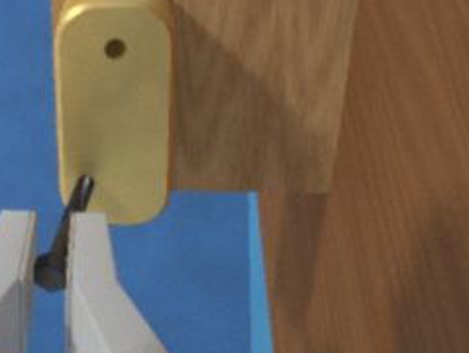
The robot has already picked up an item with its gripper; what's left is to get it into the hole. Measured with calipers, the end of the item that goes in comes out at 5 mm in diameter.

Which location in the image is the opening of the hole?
(115, 49)
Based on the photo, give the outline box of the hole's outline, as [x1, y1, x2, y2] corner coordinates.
[104, 38, 126, 59]
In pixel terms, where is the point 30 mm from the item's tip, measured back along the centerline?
(58, 255)
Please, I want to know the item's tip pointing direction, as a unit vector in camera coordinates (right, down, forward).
[0.24, -0.51, 0.82]
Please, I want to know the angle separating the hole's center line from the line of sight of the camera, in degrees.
19°
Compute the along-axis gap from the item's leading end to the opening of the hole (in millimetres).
1 mm
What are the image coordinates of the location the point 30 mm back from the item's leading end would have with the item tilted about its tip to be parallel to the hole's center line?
(79, 247)
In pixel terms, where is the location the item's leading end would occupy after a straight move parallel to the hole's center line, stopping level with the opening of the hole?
(86, 181)
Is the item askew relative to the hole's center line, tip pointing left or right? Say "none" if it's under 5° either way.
Right
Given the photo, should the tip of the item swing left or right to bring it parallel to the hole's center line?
Left
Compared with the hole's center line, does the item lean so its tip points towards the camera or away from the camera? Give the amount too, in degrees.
Towards, 6°
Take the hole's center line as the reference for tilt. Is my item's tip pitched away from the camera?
No.
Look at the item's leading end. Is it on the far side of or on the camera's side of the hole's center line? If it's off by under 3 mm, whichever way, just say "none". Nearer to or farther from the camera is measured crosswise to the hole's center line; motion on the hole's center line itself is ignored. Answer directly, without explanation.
Far side
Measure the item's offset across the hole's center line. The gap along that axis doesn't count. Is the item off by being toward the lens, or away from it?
Away from the lens, 37 mm.
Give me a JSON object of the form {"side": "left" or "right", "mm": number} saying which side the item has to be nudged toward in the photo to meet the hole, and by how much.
{"side": "right", "mm": 4}
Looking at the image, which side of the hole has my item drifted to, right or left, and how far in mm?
Left, 4 mm
